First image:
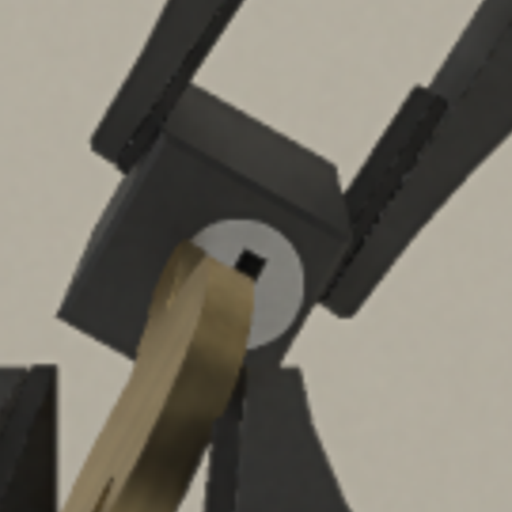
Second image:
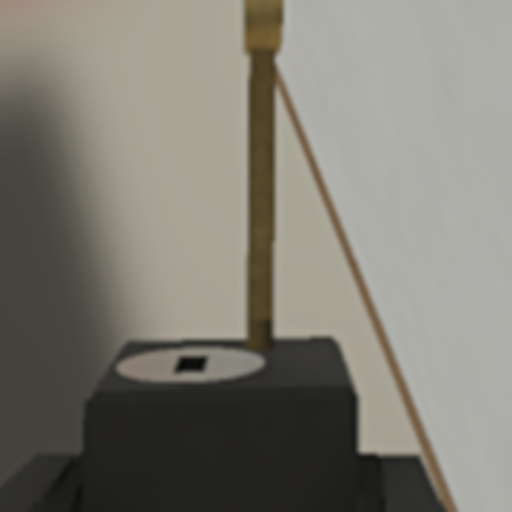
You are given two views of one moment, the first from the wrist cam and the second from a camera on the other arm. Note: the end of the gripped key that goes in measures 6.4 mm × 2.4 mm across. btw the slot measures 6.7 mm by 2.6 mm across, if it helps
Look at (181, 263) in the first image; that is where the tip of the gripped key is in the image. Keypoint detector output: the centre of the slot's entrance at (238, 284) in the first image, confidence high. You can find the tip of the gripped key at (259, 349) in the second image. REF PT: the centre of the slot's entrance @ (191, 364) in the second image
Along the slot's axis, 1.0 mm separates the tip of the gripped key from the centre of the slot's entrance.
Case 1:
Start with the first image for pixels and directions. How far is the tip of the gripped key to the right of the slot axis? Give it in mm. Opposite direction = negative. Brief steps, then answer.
Leading end at (181, 263), slot at (238, 284)
Gap along the axis ≈ 1.0 mm
Pushed straight in, it lands at (181, 260)
Its miss has a component of 59.2 px to the left
Scale that way ≈ 10.51 px/mm
Offset = 59.2 / 10.51 = 5.6 mm
Final answer: -5.6
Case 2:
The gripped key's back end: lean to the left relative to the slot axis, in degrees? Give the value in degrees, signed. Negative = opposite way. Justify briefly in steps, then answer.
Leading end at (181, 263)
30 mm back along its center line: (149, 402)
If it were straight, that would be at (157, 393)
The difference has a component of 6.9 px to the left
At about 13.88 px/mm, that's 6.9 / 13.88 = 0.5 mm
Its back end leans asin(0.5 / 30) = 1° that way, so its leading end points to the right
Final answer: 1
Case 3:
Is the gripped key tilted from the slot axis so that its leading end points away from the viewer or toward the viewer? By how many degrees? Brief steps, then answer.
If it were straight, the gripped key would be seen about 18° from end-on
It's seen about 19° from end-on
Its back end leans 19 - 18 = 1° away from the viewer, so its leading end points toward the viewer
Final answer: 1° toward
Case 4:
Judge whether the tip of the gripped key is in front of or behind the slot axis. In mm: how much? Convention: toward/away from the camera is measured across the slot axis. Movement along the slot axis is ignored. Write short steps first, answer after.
The first image: leading end at (181, 263), slot at (238, 284)
The second image: leading end at (259, 349), slot at (191, 364)
Let g be the gap along the axis, d the offset away from the first image's camera, and s the offset to the right in the first image
s ≈ -5.6 mm
In the first image it looks -1.6 mm out along the axis: 0.31 g + 0.95 d + 0.06 s = -1.6
In the second image it looks 1.0 mm out along the axis: 0.98 g + 0.2 d - 0.07 s = 1.0
Solving: g = 1.0 mm, d = -1.6 mm
Final answer: 1.6 mm in front
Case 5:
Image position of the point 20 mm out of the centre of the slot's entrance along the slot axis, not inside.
(235, 365)
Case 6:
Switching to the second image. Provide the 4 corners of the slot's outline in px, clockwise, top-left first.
(179, 356), (209, 355), (204, 373), (172, 374)
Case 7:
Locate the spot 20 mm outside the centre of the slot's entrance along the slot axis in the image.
(192, 129)
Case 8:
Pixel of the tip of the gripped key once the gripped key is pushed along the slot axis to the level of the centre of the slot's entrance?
(259, 361)
